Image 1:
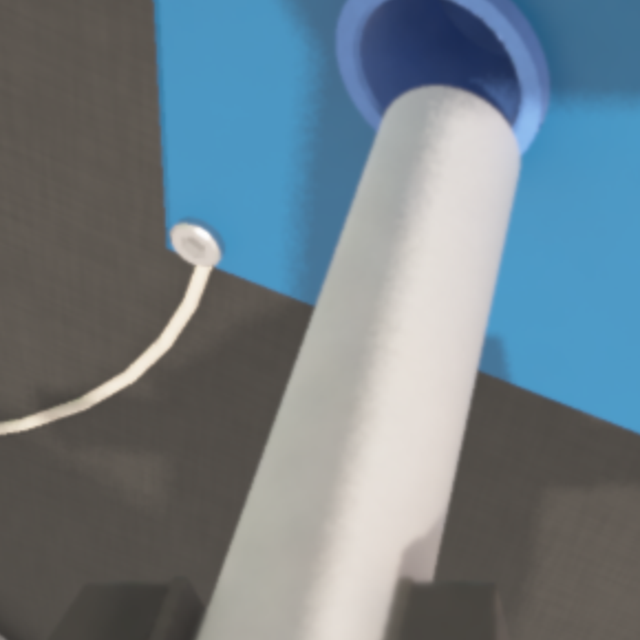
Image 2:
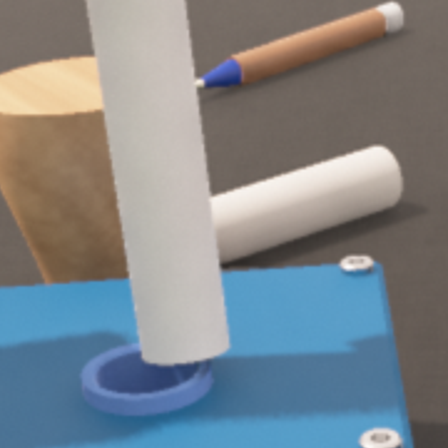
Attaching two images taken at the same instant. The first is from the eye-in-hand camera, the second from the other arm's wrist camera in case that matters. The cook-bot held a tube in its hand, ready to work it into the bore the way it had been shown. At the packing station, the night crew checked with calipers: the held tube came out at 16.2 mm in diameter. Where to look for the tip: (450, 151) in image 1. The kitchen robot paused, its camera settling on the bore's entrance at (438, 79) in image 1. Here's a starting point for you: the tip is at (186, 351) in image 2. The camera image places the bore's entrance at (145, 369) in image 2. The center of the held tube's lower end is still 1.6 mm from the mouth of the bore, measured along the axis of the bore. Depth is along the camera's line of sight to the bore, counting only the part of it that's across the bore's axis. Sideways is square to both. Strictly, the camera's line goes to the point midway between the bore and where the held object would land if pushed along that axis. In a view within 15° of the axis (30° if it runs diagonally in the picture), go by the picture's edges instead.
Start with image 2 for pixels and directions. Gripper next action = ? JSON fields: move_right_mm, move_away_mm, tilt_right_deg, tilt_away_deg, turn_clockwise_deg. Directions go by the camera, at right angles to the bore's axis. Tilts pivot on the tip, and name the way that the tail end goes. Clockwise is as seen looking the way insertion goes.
{"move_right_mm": -7.7, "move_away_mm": -2.2, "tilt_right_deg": 2, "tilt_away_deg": -10, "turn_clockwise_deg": 0}
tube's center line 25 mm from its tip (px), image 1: (413, 284)
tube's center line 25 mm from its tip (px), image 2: (166, 213)
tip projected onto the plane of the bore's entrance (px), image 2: (186, 359)
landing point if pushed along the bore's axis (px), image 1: (455, 144)
